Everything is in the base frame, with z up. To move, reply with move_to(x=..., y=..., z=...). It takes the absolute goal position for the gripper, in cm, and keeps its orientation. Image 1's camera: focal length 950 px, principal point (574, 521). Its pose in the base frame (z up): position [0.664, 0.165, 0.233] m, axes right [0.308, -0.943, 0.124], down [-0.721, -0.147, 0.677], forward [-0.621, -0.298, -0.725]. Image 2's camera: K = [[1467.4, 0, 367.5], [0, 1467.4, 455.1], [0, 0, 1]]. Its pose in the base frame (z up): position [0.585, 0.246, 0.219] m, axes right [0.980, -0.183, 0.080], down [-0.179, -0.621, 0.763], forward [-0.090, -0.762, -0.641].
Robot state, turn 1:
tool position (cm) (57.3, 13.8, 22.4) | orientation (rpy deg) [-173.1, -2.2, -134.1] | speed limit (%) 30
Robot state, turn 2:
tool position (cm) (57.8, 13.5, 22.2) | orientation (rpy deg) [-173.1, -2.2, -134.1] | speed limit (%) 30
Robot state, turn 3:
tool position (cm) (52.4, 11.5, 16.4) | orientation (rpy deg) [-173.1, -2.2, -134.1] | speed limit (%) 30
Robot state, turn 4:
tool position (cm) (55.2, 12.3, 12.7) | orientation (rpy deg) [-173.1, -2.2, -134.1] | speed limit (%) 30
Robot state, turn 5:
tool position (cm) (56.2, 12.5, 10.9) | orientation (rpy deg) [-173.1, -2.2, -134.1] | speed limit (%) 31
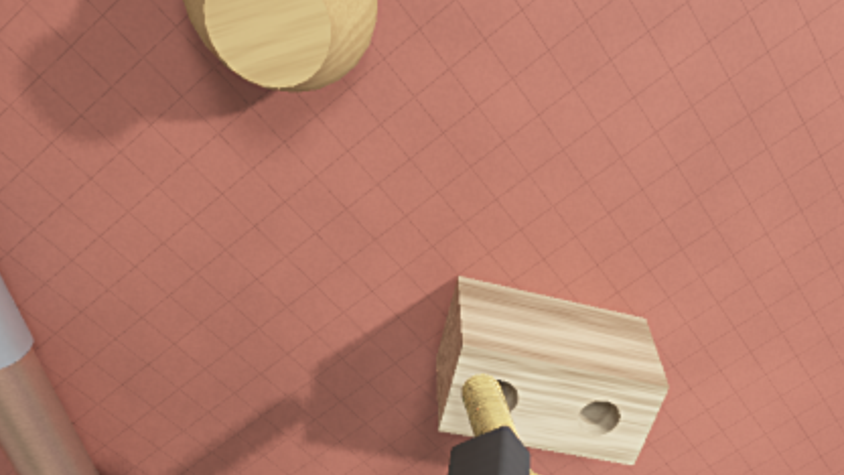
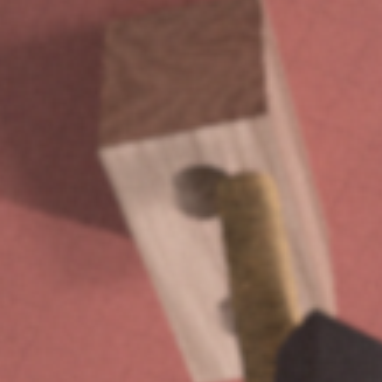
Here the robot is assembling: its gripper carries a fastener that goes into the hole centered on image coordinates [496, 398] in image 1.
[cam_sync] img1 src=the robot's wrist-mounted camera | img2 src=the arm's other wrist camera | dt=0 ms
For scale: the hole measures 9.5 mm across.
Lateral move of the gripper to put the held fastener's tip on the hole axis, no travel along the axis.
move_to(x=55.5, y=11.9, z=10.9)
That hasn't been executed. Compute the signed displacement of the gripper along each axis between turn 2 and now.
(-1.6, -1.0, -11.3)
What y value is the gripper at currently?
12.5 cm
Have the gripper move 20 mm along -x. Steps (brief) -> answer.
Now at (56.2, 12.5, 10.9)
Move by (-2.0, 0.0, 0.0)
x: 56.2 - 2.0 = 54.2
y: 12.5 + 0.0 = 12.5
z: 10.9 + 0.0 = 10.9
Final answer: move_to(x=54.2, y=12.5, z=10.9)
